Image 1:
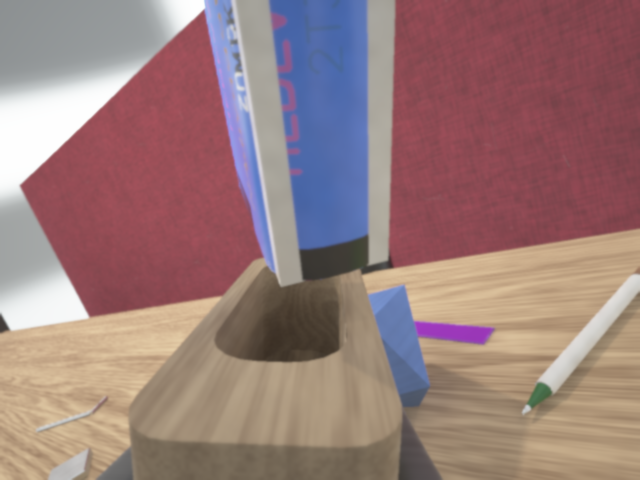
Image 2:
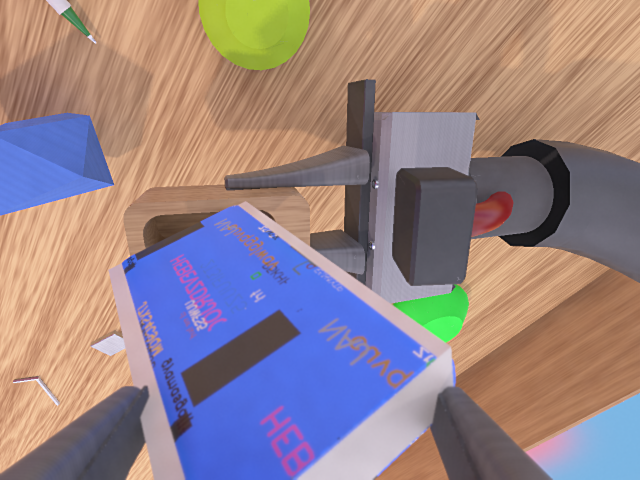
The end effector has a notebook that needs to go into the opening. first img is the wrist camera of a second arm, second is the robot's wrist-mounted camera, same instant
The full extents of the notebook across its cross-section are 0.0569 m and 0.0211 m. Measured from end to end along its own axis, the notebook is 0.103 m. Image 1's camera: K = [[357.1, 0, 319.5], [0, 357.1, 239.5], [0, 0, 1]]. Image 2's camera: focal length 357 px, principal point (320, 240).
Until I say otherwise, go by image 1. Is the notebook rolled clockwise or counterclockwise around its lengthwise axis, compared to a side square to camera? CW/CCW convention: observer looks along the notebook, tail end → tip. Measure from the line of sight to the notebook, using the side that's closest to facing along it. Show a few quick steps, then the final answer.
Across its tip, its midline runs from (250, 218) to (338, 201)
Square to the camera, that would run from (250, 214) to (340, 204)
So it's rolled about 12° counterclockwise
Answer: Counterclockwise
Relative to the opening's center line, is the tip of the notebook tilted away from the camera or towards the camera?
Away
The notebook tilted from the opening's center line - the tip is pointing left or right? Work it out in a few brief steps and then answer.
Tip at (295, 209)
30 mm back along its center line: (279, 66)
If it were straight, that would be at (296, 70)
The difference has a component of 16.7 px left
At about 4.96 px/mm, that's 16.7 / 4.96 = 3.4 mm
Its tail end leans asin(3.4 / 30) = 7° that way, so its tip points right
Answer: Right
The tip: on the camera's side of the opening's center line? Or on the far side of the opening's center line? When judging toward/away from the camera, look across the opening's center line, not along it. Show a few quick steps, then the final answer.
Image 1: tip at (295, 209), opening at (293, 294)
Image 2: tip at (193, 251), opening at (213, 235)
Let g be the gap along the axis, d the offset away from image 1's camera, and s the offset to the right in image 1
s ≈ 0.4 mm
In image 1 it looks 19.4 mm out along the axis: 0.94 g + 0.33 d = 19.4
In image 2 it looks -6.5 mm across the axis (right is positive): -0.95 d - 0.31 s = -6.5
Solving: g = 18.3 mm, d = 6.7 mm
Answer: Far side
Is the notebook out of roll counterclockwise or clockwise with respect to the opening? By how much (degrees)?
Counterclockwise, 19 deg
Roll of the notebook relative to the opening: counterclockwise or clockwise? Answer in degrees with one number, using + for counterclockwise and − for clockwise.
19
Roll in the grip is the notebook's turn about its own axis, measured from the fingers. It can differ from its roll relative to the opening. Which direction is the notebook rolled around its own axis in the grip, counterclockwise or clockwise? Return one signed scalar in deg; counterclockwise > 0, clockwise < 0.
16
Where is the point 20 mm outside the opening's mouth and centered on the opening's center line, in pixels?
(294, 204)
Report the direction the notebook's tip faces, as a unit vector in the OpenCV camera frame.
[0.07, 0.86, 0.50]
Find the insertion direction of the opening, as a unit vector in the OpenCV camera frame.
[-0.02, 0.98, 0.18]
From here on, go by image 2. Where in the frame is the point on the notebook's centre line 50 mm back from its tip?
(240, 316)
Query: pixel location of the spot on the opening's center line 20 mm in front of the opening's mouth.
(211, 251)
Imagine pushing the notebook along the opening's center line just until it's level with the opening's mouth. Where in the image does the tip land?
(197, 237)
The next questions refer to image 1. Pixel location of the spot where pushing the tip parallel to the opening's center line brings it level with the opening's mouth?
(295, 285)
